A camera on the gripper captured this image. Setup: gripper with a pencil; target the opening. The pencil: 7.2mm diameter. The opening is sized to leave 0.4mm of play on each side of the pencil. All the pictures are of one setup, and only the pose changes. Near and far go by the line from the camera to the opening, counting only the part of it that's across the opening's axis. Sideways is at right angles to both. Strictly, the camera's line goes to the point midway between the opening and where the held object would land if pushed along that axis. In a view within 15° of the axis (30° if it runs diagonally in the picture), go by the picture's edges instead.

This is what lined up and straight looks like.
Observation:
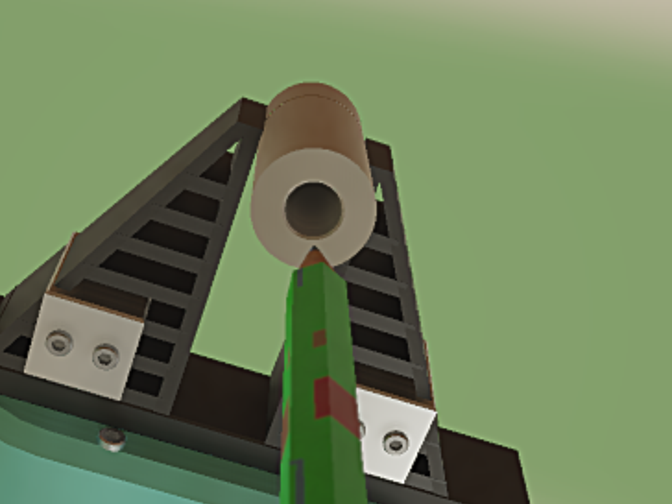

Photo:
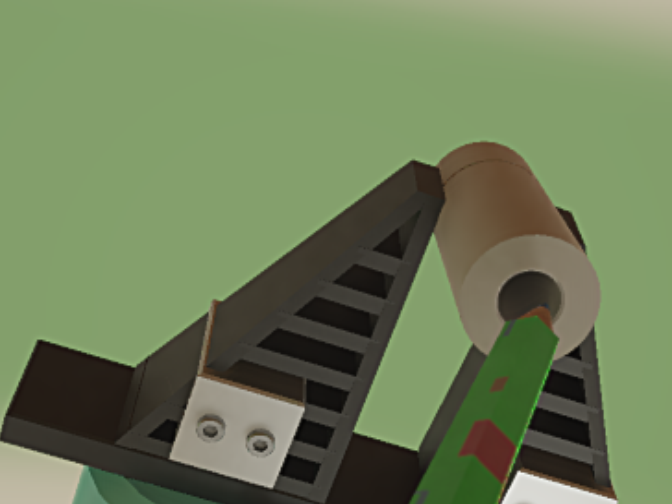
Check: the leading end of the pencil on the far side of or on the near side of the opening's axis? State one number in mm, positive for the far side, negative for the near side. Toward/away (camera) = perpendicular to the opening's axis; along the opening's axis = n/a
1

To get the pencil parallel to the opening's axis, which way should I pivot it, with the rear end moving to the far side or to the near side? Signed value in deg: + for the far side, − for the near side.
12

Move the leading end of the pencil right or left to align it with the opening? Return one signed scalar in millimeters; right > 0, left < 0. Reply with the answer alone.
-1

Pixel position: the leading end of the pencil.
x=545, y=305

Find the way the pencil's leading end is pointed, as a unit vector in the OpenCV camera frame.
[0.31, -0.30, 0.90]
